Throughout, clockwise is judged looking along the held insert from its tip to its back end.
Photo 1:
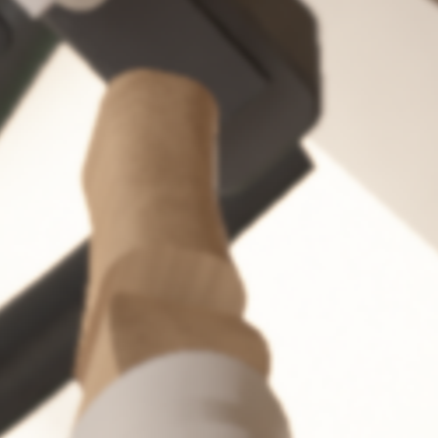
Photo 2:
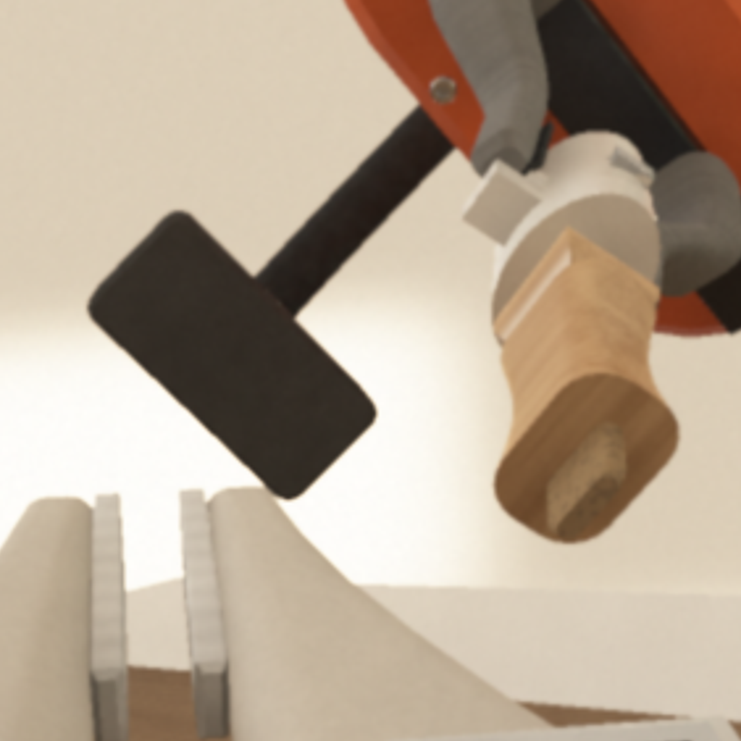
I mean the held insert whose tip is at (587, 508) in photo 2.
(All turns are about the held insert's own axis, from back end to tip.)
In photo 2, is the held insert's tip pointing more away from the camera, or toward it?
toward
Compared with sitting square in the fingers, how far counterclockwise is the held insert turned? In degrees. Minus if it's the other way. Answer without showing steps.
16
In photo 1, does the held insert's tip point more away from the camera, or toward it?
away
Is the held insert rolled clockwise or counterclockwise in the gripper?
counterclockwise
